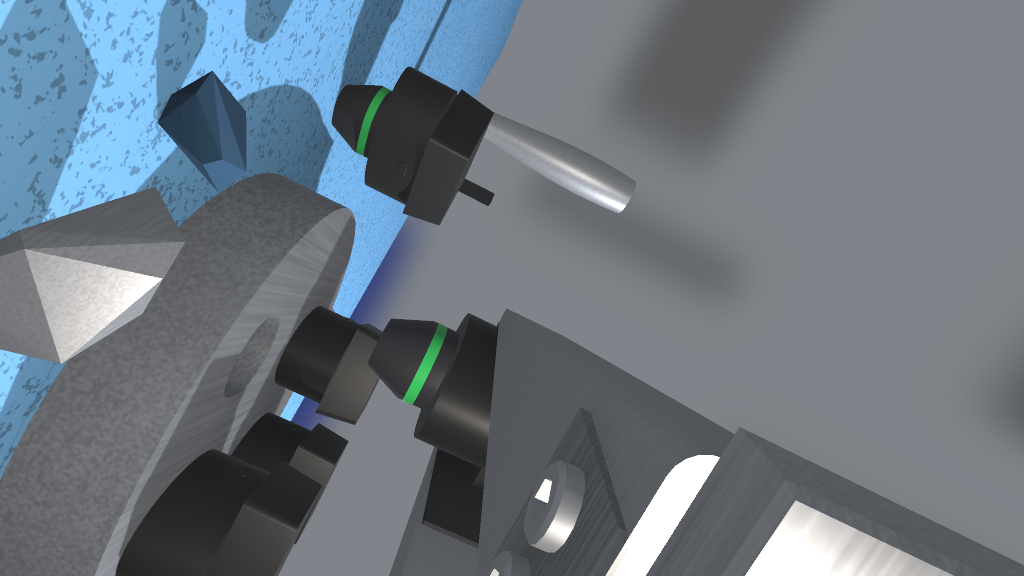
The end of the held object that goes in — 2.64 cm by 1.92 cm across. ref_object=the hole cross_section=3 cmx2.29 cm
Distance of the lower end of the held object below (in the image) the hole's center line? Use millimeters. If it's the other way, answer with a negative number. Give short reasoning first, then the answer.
Tip at (379, 341), hole at (253, 356)
Gap along the axis ≈ 28.2 mm
Pushed straight in, it lands at (277, 293)
Its miss has a component of 67.3 px toward the top of the picture
Scale that way ≈ 3.97 px/mm
Offset = 67.3 / 3.97 = 17.0 mm
Final answer: -17.0
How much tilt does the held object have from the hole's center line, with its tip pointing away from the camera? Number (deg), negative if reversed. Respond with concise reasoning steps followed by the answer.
If it were straight, the held object would be seen about 87° from end-on
It's seen about 87° from end-on
Its back end leans 87 - 87 = 0°
Final answer: 0
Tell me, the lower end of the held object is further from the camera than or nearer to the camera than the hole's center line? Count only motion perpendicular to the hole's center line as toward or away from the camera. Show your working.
Tip at (379, 341), hole at (253, 356)
Gap along the axis ≈ 28.2 mm
Pushed straight in, it lands at (277, 293)
Its miss has a component of 10.4 px nearer to the camera
Scale that way ≈ 0.86 px/mm
Offset = 10.4 / 0.86 = 12.1 mm
Final answer: nearer
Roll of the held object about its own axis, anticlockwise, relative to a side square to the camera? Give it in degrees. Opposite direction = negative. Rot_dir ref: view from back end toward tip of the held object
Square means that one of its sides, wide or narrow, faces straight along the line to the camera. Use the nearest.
+21
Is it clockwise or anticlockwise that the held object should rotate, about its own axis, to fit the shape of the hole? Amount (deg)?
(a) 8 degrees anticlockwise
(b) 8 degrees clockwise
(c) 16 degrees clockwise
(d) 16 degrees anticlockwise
c
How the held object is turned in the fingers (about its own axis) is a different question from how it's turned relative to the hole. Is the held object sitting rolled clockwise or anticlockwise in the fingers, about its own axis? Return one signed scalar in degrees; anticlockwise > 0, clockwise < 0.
0
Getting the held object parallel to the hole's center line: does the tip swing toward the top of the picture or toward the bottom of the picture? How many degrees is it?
0 degrees
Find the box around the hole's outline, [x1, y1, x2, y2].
[224, 317, 279, 397]
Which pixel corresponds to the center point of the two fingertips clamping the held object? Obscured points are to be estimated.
(498, 391)
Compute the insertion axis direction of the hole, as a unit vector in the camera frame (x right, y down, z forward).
[-0.89, -0.44, -0.11]
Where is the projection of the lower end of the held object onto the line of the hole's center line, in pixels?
(351, 400)
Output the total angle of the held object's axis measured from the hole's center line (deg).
0
